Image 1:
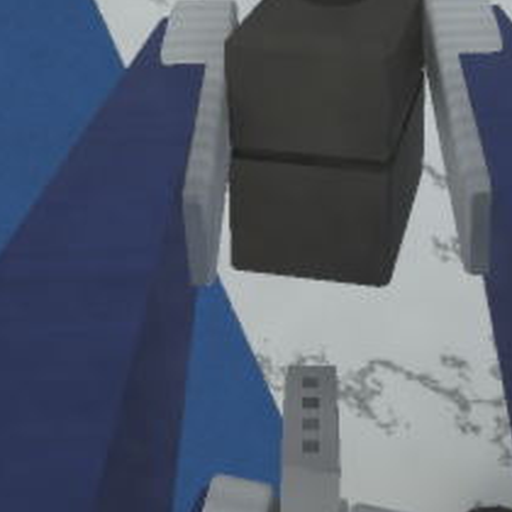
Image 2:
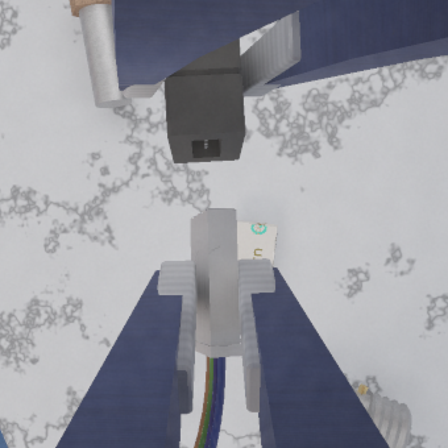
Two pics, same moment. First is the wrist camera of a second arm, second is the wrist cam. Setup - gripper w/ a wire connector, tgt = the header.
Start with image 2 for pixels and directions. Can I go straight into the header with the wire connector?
Not yet. Tilt the wire connector's rear end 2° right, pivoting on its tip. Twist it 14° counterclockwise, as seen from its rear end. Move the wire connector 11.7 mm to the far side. Then guide it straight in.

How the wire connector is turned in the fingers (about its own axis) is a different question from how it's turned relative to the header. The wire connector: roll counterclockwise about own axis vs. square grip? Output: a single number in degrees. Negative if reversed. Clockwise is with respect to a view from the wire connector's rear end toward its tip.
-15
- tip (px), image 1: [310, 413]
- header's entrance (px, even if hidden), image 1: [335, 212]
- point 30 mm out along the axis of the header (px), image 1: [335, 450]
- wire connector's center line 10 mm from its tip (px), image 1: [308, 495]
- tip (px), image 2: [211, 213]
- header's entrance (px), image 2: [206, 149]
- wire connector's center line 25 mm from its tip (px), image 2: [215, 342]
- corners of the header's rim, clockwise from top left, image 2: [191, 140], [221, 139], [220, 156], [193, 158]
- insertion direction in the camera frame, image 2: [-0.06, -1.00, 0.07]
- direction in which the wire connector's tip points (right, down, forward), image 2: [-0.03, -1.00, 0.07]
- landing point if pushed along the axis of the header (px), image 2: [207, 134]
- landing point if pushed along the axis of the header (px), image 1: [309, 274]

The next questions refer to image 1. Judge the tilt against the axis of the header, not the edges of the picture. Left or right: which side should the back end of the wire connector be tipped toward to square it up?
Right

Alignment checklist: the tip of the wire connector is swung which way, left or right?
right

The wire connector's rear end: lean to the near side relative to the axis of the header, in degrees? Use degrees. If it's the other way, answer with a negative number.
-1

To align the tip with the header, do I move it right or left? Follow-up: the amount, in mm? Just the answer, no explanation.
right, 2.6 mm
